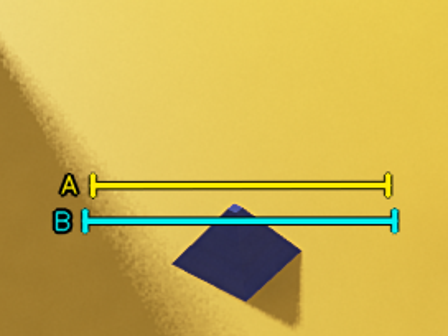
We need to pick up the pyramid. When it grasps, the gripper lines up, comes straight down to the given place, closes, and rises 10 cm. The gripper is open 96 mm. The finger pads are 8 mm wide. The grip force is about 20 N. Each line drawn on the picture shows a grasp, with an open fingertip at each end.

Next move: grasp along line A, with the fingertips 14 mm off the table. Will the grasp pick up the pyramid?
No.
